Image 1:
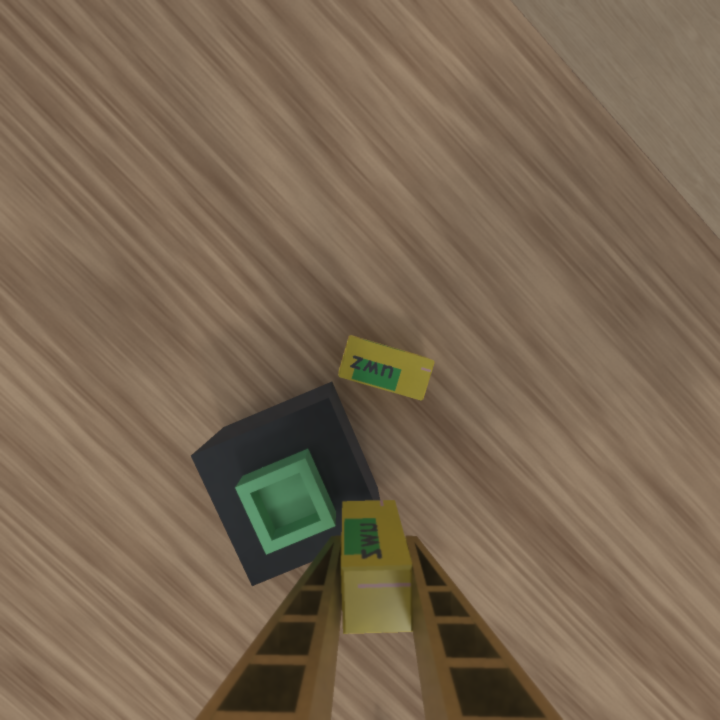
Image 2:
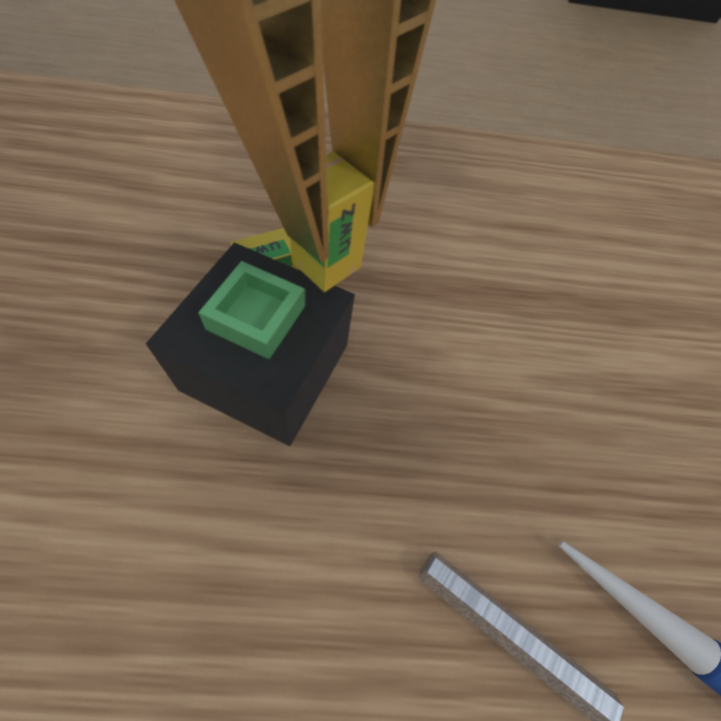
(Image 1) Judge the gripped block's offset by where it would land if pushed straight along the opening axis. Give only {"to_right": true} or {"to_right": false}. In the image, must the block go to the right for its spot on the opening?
{"to_right": false}
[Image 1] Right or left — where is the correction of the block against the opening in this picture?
Left
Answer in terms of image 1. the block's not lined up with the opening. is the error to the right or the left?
to the right
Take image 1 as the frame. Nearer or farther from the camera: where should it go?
nearer
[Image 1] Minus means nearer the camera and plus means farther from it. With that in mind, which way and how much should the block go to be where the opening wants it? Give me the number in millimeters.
-2.1 mm
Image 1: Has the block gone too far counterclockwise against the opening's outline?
No
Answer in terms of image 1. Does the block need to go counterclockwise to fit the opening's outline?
Yes
